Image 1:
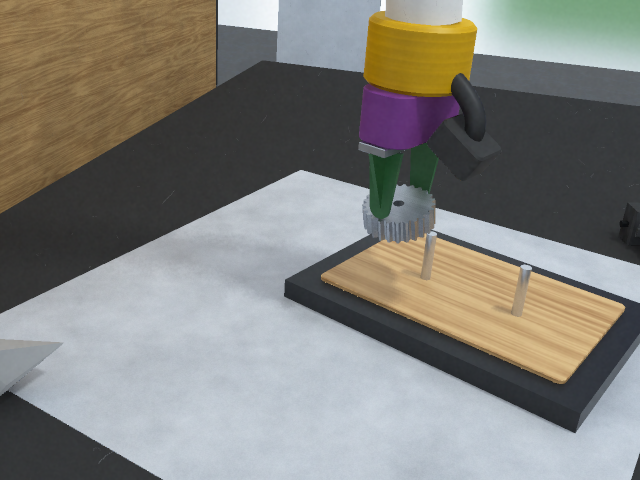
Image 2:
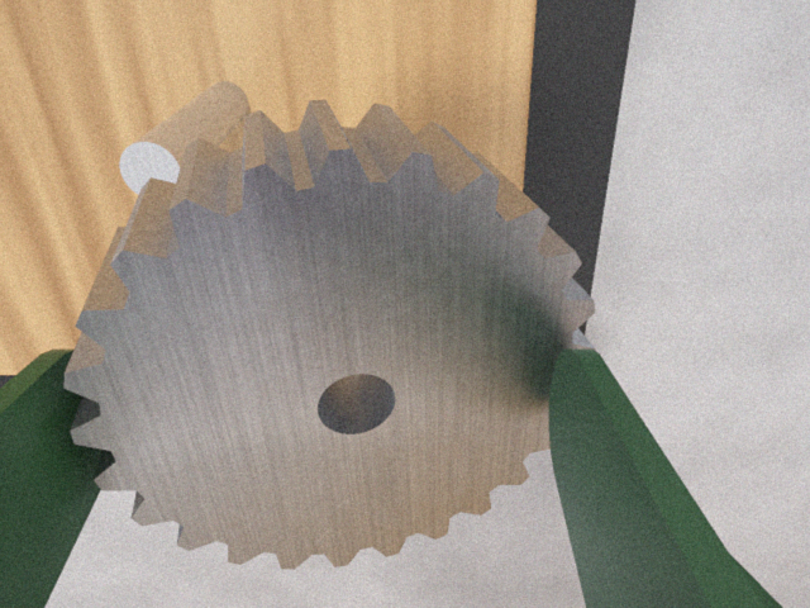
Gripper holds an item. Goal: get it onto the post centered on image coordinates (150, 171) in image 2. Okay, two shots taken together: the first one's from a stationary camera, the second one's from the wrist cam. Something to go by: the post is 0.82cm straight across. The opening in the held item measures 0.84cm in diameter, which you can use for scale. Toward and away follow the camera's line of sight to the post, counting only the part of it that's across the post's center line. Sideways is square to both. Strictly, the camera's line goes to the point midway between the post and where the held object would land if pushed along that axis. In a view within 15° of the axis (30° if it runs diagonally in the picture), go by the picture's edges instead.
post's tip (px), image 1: (431,233)
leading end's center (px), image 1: (399,222)
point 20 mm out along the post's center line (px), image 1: (435,210)
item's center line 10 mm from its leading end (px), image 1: (399,211)
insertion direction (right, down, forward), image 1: [-0.06, 0.90, 0.43]
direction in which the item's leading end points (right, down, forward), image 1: [0.09, 0.81, 0.58]
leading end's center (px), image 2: (335,317)
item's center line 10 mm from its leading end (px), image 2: (346,363)
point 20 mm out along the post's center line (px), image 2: (80,234)
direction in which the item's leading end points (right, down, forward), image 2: [-0.23, -0.52, 0.82]
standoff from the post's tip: 12 mm
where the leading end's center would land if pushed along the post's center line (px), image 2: (344,272)
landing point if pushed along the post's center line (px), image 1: (397,236)
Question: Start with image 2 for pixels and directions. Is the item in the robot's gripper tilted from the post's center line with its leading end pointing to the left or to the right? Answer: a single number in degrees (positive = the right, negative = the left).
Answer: -11
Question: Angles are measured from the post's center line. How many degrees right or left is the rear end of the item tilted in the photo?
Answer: 11° right.
